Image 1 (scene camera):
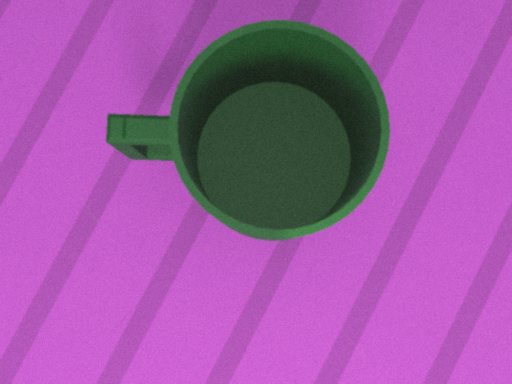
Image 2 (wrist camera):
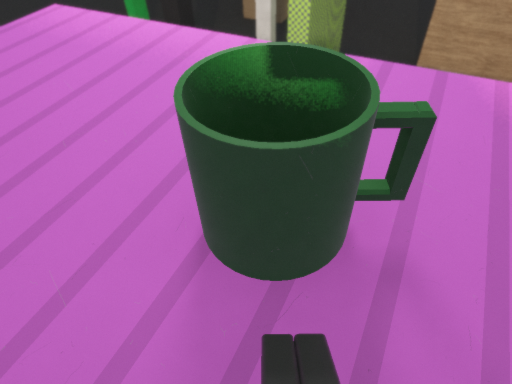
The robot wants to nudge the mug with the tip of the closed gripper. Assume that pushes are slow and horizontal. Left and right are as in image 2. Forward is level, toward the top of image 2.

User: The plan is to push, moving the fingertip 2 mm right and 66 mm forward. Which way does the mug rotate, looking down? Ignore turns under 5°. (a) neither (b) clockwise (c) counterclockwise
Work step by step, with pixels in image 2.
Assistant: The push goes from (293, 355) to (287, 215).
In image 2, it goes mostly up.
The center of mass is at (285, 172). Projected to the push's height, it's at (285, 179).
The push's line passes through the center of mass.
Pushing up, through the center of mass, slides it with almost no turn.
Answer: a

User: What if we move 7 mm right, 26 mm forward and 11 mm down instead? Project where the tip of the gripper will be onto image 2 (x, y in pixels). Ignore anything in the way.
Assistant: (304, 302)

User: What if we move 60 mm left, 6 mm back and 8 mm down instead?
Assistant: (131, 382)

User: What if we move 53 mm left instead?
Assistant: (146, 357)

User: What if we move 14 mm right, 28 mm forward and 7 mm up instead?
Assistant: (323, 277)

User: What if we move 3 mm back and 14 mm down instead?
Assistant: (292, 376)

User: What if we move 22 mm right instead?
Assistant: (354, 355)
